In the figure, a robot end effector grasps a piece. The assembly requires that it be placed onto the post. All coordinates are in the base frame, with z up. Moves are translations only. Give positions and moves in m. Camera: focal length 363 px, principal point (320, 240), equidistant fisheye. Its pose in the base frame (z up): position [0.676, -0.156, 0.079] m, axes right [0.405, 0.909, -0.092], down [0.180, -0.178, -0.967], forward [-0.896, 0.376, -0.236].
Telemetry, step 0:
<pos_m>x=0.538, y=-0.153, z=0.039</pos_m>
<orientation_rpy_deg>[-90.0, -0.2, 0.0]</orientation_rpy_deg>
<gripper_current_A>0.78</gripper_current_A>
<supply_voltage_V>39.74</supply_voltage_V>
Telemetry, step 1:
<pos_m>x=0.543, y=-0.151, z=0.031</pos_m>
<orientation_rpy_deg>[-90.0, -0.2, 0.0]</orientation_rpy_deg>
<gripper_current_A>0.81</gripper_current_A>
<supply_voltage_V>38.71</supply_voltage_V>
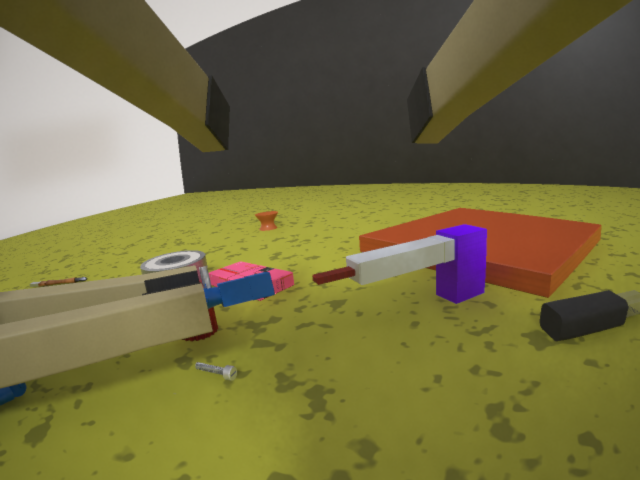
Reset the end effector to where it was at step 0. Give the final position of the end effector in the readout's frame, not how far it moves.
x=0.538, y=-0.153, z=0.039
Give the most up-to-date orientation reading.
[-90.0, -0.2, 0.0]
